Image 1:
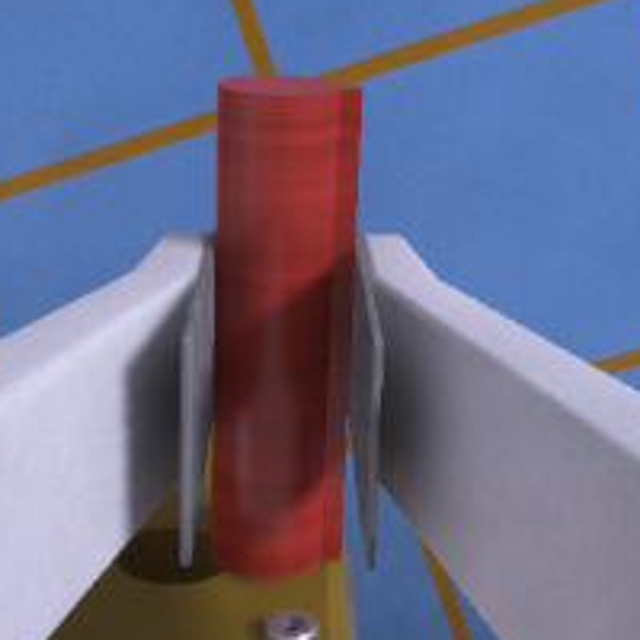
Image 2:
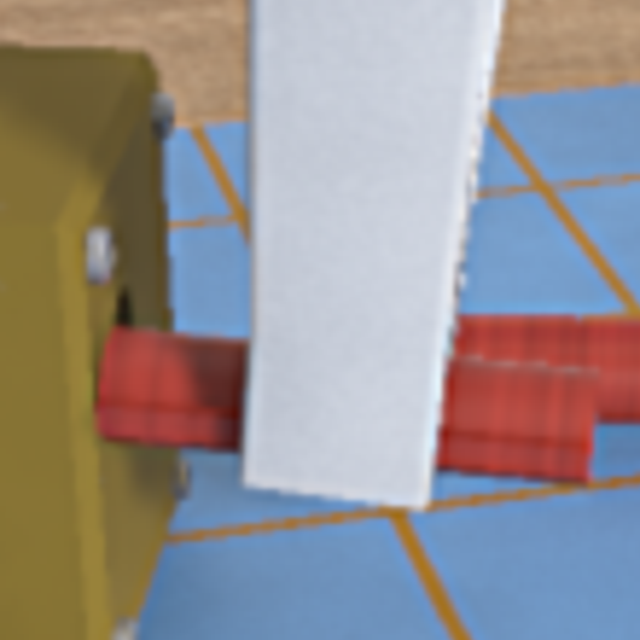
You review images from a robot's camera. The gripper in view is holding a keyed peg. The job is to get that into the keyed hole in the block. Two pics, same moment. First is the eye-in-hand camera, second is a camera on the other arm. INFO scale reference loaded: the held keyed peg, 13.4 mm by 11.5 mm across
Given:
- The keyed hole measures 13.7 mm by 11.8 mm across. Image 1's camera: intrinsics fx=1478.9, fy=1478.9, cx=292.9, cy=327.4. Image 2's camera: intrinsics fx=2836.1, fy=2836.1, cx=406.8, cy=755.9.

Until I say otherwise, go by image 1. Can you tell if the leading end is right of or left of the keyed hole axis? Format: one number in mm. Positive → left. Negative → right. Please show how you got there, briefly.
Leading end at (266,552), keyed hole at (174,552)
Gap along the axis ≈ 0.4 mm
Pushed straight in, it lands at (266,556)
Its miss has a component of 91.8 px right
Scale that way ≈ 9.73 px/mm
Offset = 91.8 / 9.73 = 9.4 mm
Answer: -9.4

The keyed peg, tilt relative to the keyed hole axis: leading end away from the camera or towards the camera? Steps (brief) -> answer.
Leading end at (266,552)
30 mm back along its center line: (274,272)
If it were straight, that would be at (270,276)
The difference has a component of 5.1 px away from the camera
At about 3.5 px/mm, that's 5.1 / 3.5 = 1.5 mm
Its tail end leans asin(1.5 / 30) = 3° that way, so its leading end points towards the camera
Answer: Towards

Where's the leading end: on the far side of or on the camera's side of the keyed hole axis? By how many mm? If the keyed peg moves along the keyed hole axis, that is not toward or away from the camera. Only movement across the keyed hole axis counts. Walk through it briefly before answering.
Image 1: leading end at (266,552), keyed hole at (174,552)
Image 2: leading end at (110,384), keyed hole at (123,346)
Let g be the gap along the axis, d the offset away from image 1's camera, and s the offset to the right in image 1
s ≈ 9.4 mm
In image 1 it looks -0.2 mm out along the axis: 0.86 g + 0.5 d - 0.02 s = -0.2
In image 2 it looks 3.9 mm across the axis (down is positive): 0.88 d + 0.48 s = 3.9
Solving: g = 0.4 mm, d = -0.7 mm
Answer: 0.7 mm to the camera's side

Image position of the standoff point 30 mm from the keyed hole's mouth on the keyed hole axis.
(171,278)

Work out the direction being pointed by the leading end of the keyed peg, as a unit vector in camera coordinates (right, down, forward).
[-0.03, 0.95, 0.32]

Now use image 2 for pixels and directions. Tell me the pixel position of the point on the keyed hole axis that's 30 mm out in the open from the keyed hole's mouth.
(416,357)

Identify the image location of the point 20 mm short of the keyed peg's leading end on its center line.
(310,402)

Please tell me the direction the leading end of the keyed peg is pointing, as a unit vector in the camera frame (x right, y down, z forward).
[-0.99, -0.10, 0.06]

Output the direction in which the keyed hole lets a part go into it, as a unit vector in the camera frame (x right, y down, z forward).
[-1.00, -0.05, 0.08]

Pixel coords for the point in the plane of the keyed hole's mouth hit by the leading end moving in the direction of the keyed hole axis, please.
(106,384)
